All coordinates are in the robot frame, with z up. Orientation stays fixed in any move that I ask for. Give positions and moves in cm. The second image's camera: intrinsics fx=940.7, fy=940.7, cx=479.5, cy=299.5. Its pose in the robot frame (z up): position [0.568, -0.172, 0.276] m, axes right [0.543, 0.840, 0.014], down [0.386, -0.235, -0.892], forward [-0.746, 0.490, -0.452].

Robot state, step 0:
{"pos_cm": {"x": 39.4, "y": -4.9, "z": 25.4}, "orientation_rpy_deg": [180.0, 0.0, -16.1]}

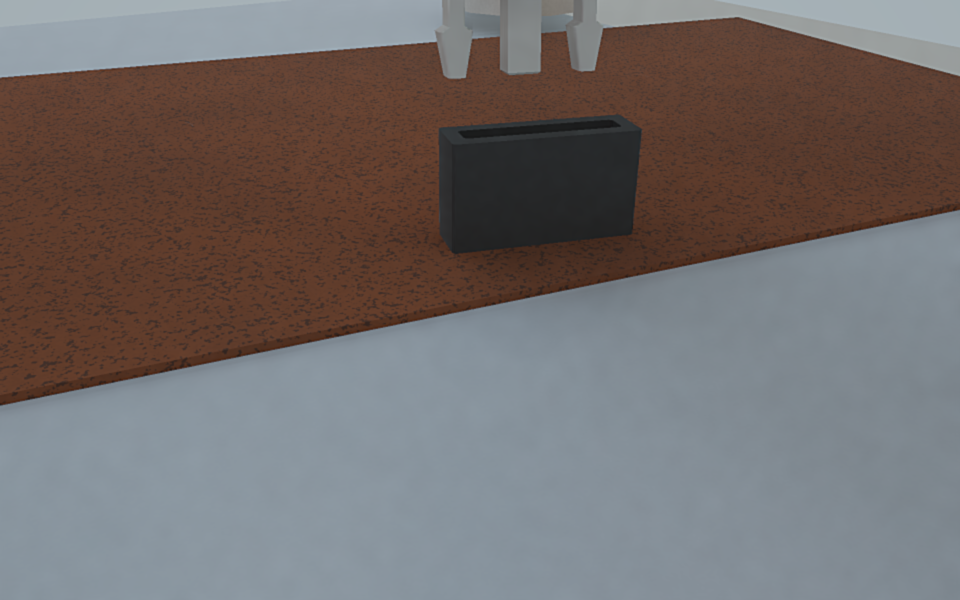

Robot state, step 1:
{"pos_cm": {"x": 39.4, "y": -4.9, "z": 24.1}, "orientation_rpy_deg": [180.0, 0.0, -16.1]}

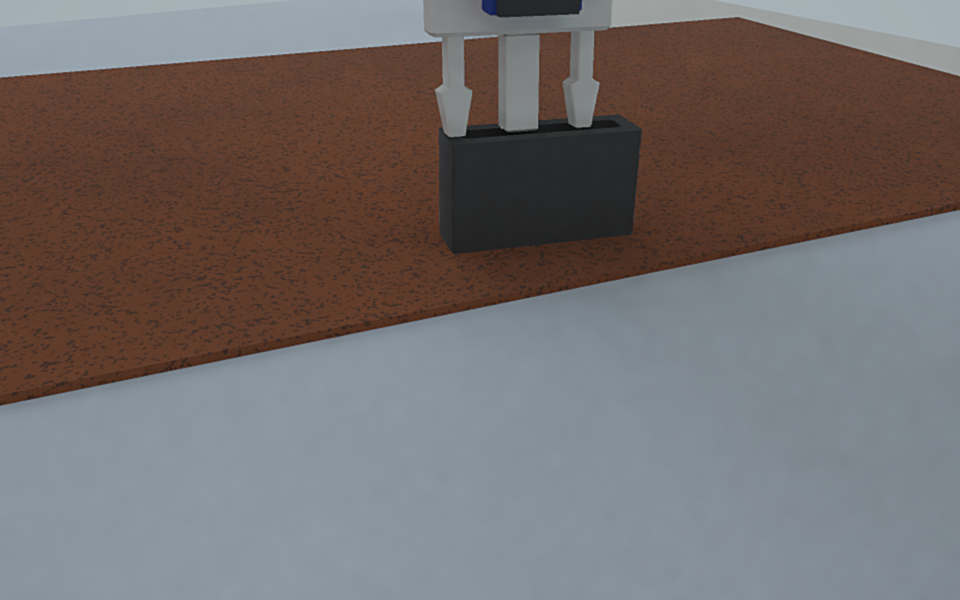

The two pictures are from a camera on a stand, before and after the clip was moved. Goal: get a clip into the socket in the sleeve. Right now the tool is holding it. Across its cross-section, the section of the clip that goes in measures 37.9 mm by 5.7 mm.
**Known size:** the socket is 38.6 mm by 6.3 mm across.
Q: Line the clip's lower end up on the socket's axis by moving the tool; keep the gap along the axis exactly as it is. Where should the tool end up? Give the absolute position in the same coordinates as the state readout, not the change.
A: {"x": 39.5, "y": -4.4, "z": 24.1}
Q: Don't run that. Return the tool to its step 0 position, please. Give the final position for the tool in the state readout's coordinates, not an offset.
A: {"x": 39.4, "y": -4.9, "z": 25.4}
